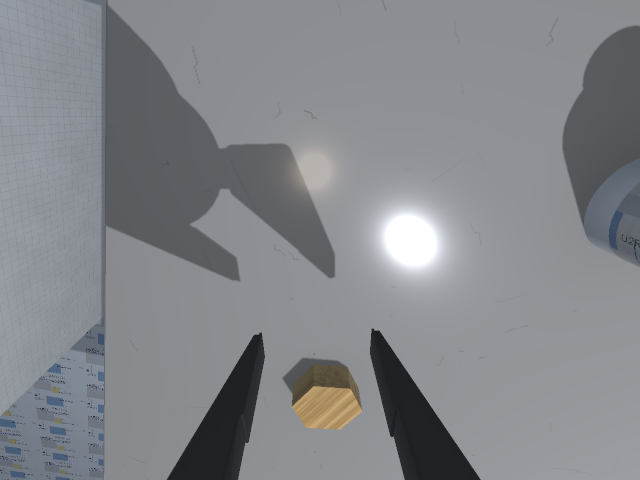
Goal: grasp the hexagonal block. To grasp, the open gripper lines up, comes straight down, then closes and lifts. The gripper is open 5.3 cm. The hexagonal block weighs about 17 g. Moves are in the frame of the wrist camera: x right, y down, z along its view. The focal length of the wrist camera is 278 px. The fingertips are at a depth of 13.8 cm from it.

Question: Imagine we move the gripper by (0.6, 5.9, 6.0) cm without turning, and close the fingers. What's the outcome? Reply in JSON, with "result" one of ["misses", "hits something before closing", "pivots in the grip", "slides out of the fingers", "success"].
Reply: {"result": "success"}
